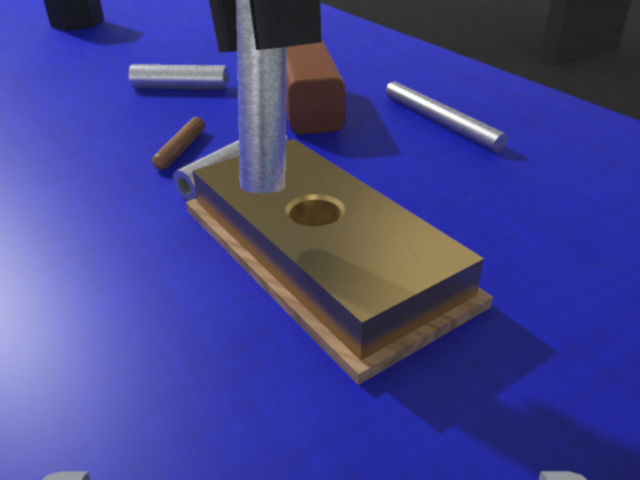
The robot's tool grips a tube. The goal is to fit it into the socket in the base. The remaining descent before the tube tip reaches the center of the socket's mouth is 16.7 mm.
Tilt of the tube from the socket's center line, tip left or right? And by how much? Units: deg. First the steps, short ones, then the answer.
Tip at [262, 186]
30 mm back along its center line: [262, 84]
If it were straight, that would be at [254, 89]
The difference has a component of 7.1 px right
At about 3.63 px/mm, that's 7.1 / 3.63 = 2.0 mm
Its back end leans asin(2.0 / 30) = 4° that way, so its tip points left
Answer: Left, 4°
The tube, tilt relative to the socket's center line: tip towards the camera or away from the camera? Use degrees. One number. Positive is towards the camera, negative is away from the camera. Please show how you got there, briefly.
If it were straight, the tube would be seen about 60° from end-on
It's seen about 72° from end-on
Its back end leans 72 - 60 = 12° away from the camera, so its tip points towards the camera
Answer: +12
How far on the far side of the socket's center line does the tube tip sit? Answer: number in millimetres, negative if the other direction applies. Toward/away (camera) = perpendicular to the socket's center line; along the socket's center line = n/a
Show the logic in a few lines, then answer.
Tip at [262, 186], socket at [315, 209]
Gap along the axis ≈ 16.7 mm
Pushed straight in, it lands at [266, 231]
Its miss has a component of 19.4 px towards the camera
Scale that way ≈ 1.67 px/mm
Offset = 19.4 / 1.67 = 11.6 mm
Answer: -11.6
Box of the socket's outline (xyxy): [289, 196, 341, 224]
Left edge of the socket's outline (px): [289, 210]
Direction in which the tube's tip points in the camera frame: [-0.03, 0.92, 0.40]
